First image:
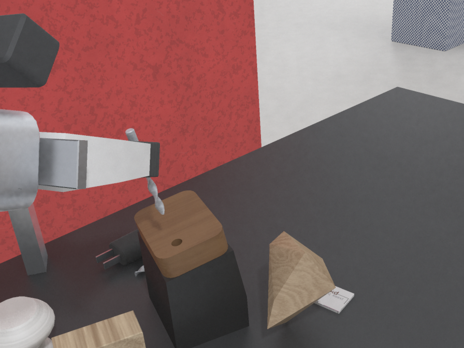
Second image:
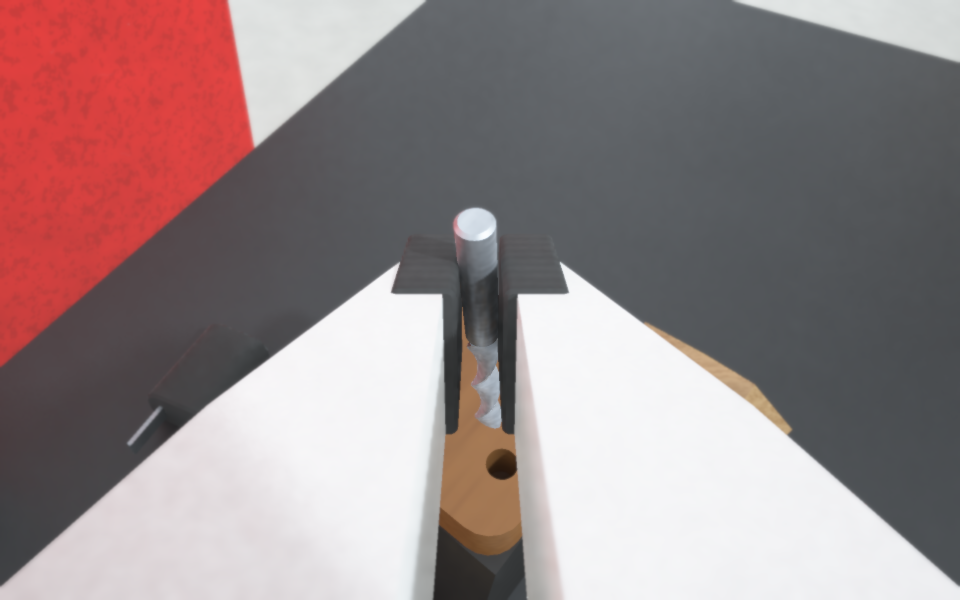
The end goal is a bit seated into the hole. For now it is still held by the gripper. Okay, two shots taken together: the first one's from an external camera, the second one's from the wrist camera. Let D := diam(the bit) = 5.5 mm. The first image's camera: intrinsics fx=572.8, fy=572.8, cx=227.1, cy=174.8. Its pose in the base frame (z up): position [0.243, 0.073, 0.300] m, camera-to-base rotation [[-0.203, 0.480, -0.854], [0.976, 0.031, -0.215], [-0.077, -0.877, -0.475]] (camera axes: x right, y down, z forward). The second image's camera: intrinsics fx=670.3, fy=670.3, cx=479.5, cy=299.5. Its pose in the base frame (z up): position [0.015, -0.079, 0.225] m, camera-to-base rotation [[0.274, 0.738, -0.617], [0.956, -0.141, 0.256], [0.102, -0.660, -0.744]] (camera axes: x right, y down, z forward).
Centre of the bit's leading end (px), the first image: (162, 212)
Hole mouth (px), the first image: (176, 242)
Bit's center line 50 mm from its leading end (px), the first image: (135, 146)
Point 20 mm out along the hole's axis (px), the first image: (168, 218)
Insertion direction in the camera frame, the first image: [0.23, 0.82, 0.52]
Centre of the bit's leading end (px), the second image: (488, 420)
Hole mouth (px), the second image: (501, 464)
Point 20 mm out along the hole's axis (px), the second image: (504, 429)
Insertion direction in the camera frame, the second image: [0.00, 0.56, 0.83]
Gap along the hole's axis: 0.0243 m
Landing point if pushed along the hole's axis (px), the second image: (487, 463)
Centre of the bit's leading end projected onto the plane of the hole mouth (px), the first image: (172, 241)
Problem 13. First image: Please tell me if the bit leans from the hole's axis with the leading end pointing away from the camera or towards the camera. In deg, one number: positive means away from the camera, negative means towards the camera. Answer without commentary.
-2
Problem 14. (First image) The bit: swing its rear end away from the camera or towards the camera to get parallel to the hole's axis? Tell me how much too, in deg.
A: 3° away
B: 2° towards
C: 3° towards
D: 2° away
B
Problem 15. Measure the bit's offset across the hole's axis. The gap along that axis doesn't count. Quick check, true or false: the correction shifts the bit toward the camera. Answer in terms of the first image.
True
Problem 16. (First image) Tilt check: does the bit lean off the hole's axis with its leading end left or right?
Right
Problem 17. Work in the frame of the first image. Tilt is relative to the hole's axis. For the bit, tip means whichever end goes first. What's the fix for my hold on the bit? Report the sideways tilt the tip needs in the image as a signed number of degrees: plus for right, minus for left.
-2°
